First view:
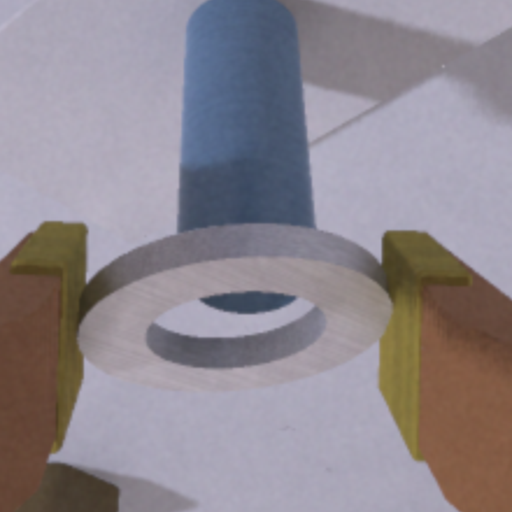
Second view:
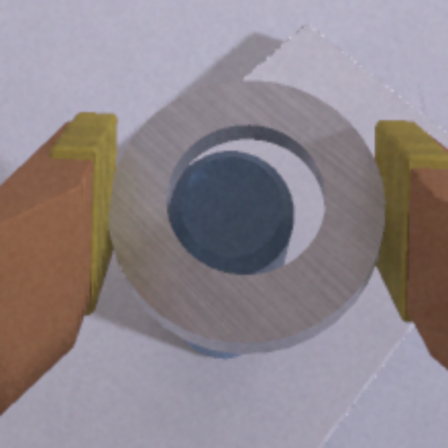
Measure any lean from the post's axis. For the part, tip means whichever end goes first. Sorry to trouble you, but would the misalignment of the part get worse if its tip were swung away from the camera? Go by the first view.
No
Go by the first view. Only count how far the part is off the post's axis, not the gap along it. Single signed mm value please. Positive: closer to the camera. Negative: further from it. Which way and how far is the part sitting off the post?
2.0
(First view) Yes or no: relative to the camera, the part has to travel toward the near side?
No
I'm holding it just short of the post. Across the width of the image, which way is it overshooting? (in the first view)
To the left.
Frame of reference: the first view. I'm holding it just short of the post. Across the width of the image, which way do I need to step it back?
To the right.
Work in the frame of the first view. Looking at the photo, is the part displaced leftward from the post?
Yes
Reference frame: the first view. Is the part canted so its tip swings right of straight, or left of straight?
Left
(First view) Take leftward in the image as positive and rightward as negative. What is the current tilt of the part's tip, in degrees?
5°
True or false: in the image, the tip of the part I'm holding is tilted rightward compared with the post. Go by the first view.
False
